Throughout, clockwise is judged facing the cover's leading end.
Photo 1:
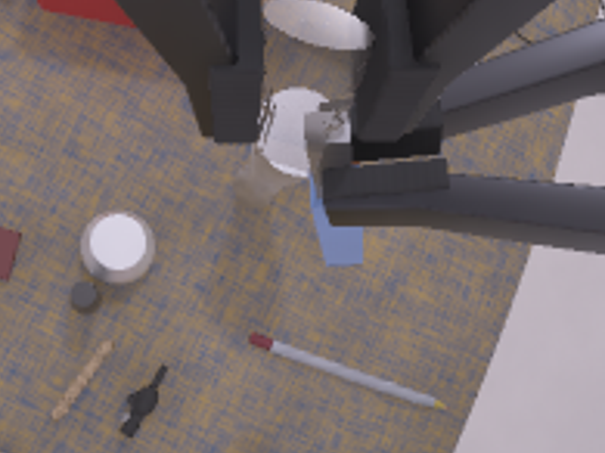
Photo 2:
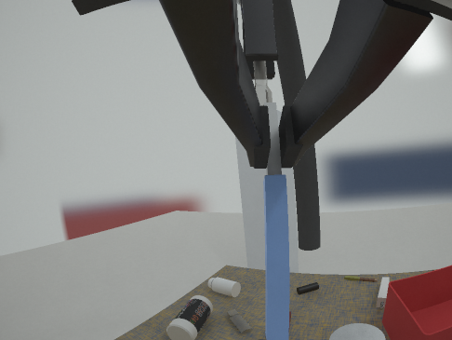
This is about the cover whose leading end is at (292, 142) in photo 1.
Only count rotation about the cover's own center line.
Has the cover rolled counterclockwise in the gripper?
Yes
